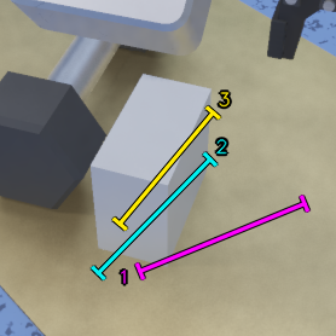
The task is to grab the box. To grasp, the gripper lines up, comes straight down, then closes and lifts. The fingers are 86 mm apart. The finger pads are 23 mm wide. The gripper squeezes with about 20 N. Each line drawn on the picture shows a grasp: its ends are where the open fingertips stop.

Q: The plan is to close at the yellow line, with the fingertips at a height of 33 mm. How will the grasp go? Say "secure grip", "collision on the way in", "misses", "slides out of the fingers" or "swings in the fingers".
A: secure grip
